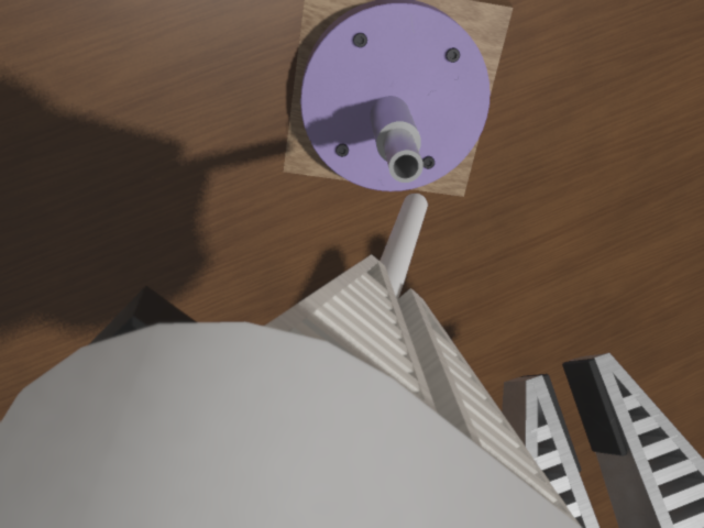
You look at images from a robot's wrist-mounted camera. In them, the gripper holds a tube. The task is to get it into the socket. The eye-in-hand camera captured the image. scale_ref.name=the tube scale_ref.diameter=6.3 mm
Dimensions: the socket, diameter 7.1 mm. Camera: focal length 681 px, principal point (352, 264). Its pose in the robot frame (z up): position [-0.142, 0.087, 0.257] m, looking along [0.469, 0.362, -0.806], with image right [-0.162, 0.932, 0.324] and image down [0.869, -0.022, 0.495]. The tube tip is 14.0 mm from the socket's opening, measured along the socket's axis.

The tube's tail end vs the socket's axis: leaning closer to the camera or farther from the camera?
Closer
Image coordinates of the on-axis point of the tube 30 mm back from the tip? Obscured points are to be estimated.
(397, 254)
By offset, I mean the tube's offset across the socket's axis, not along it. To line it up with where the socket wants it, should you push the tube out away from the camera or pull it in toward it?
Pull in
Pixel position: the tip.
(415, 204)
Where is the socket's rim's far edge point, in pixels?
(409, 177)
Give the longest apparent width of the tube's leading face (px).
24 px
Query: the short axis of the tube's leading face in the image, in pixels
22 px
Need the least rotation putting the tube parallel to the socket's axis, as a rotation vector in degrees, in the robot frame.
[-15, -1, 0]
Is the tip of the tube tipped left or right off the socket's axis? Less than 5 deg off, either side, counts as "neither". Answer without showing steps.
Right
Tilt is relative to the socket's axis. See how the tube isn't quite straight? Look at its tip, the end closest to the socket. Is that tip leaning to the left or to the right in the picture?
Right
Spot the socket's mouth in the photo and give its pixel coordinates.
(406, 166)
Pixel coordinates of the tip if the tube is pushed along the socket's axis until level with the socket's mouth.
(409, 184)
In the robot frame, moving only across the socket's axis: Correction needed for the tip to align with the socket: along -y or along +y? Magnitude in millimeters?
-y, 1.8 mm
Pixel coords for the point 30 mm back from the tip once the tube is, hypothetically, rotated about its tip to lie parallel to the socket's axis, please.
(431, 258)
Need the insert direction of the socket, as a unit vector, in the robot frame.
[0.00, 0.29, -0.96]
